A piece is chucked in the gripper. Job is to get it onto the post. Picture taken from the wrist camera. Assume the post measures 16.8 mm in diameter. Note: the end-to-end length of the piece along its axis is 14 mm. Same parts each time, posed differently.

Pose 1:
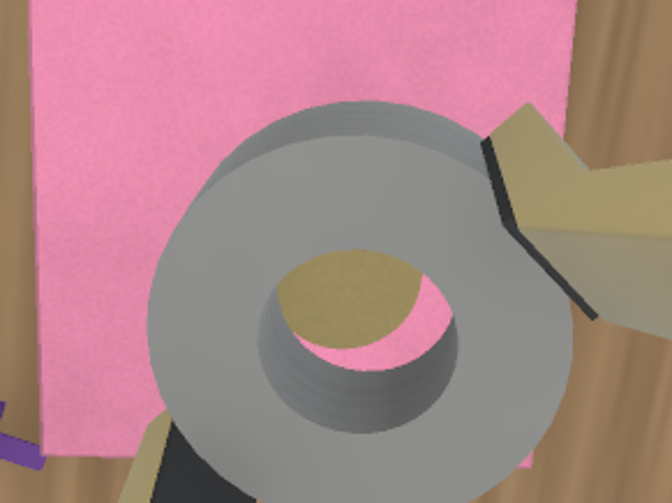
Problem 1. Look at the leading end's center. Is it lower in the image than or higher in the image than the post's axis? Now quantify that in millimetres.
lower, 0.7 mm
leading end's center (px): (366, 289)
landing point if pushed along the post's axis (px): (364, 280)

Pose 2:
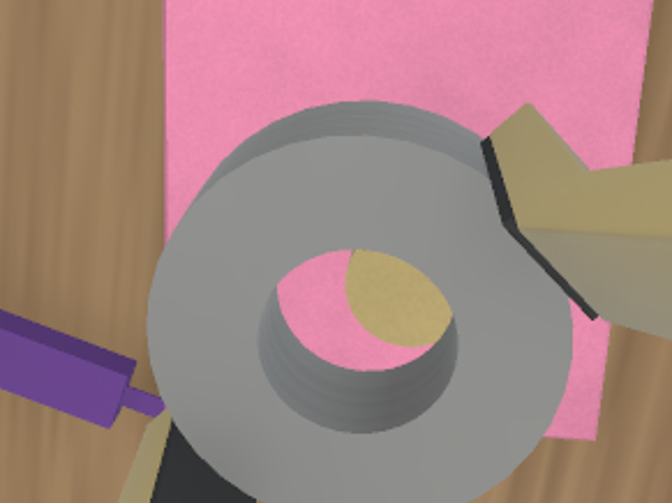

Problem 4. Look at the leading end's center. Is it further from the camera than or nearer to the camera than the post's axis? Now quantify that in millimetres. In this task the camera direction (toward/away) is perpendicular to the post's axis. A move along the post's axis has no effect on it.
nearer, 8.2 mm
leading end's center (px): (366, 289)
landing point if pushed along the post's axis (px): (380, 219)

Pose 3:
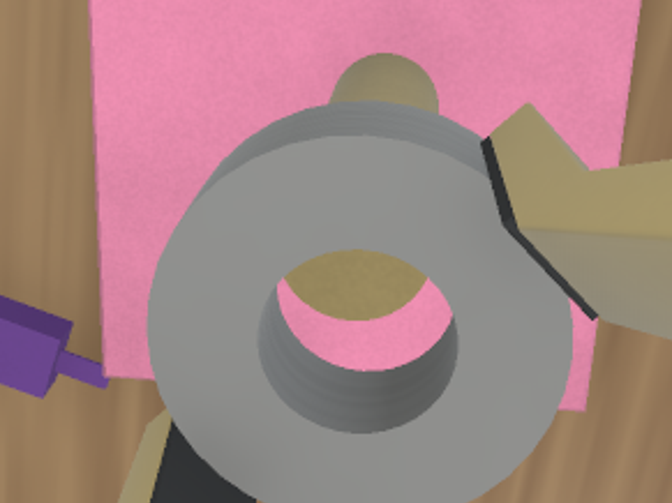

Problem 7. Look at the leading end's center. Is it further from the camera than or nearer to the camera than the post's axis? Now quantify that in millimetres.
further, 2.8 mm
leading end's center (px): (366, 289)
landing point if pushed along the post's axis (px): (368, 276)

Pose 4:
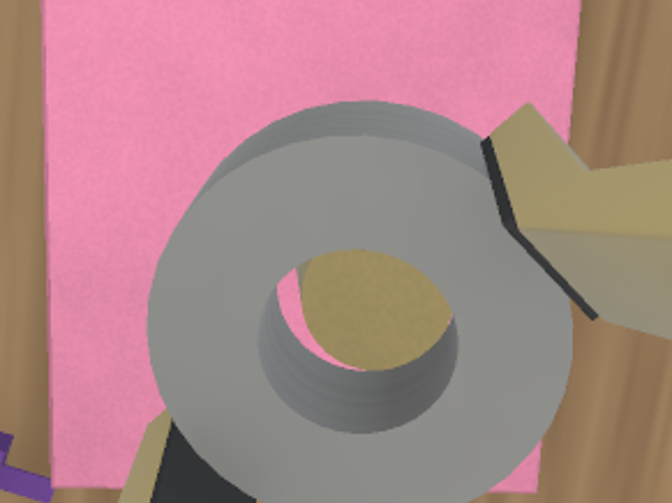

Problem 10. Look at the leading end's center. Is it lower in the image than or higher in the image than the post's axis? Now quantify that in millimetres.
higher, 2.2 mm
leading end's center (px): (366, 289)
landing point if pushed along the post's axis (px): (361, 277)

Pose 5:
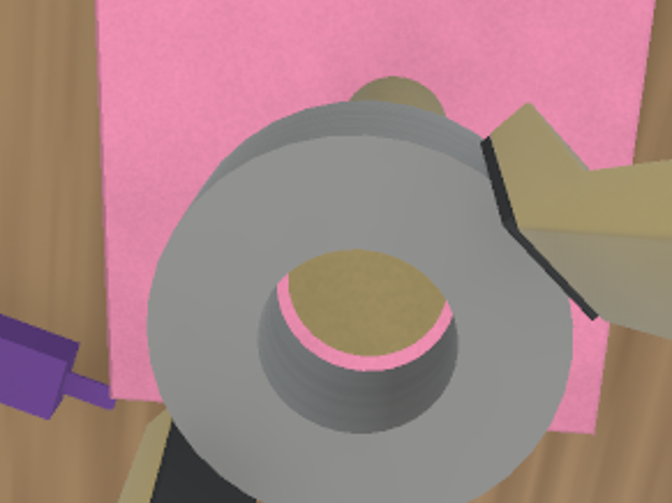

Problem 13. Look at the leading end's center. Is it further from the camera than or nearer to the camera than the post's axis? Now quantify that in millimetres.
0.0 mm
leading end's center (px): (366, 289)
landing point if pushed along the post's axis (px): (367, 283)

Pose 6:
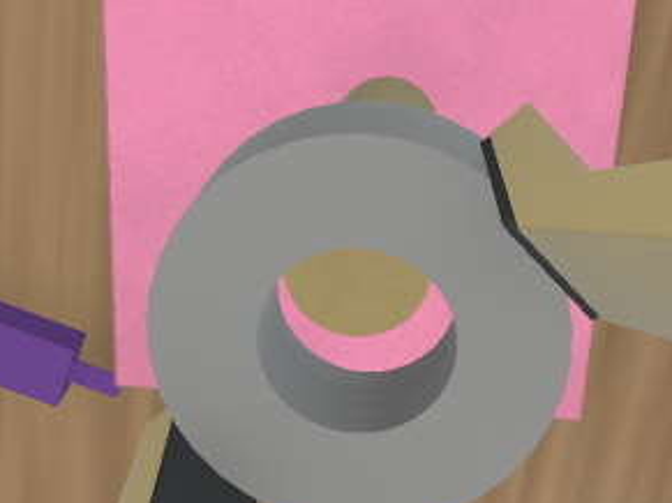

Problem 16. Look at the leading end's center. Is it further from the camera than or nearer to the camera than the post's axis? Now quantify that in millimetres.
nearer, 1.7 mm
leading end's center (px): (367, 289)
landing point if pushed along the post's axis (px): (373, 256)

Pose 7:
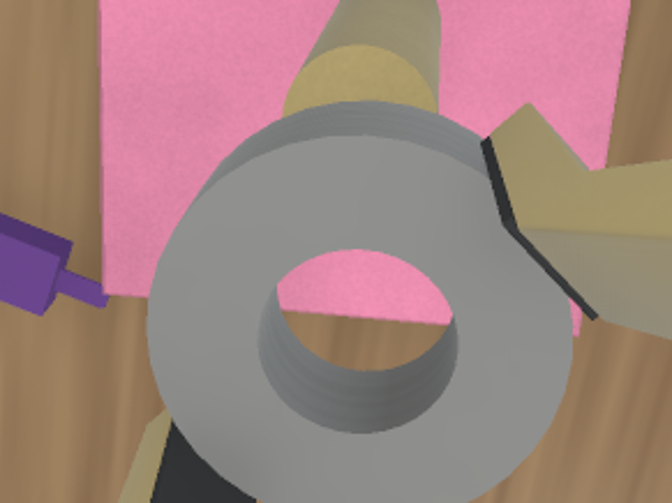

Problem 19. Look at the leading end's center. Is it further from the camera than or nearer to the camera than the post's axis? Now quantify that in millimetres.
further, 14.1 mm
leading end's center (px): (366, 289)
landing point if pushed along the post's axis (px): (372, 253)

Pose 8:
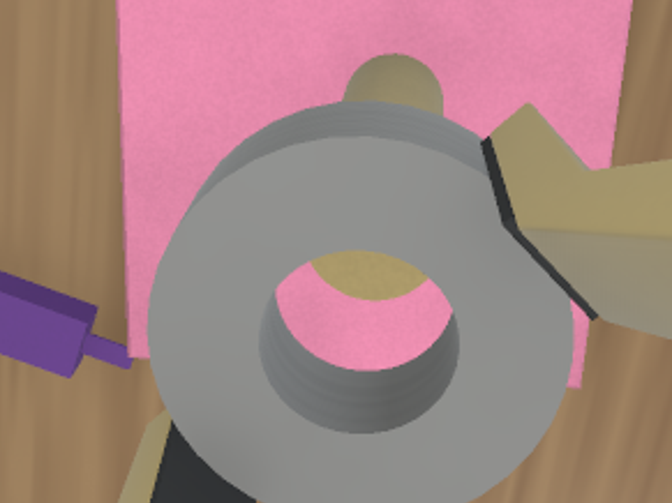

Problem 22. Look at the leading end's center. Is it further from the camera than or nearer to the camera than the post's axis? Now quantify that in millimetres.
nearer, 0.1 mm
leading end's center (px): (365, 289)
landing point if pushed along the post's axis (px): (373, 233)
